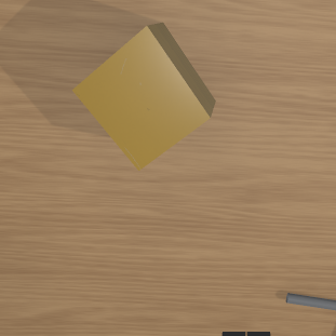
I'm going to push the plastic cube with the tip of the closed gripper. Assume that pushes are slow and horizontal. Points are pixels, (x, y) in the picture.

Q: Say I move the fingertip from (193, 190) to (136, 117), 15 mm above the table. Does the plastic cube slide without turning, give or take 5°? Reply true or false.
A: false
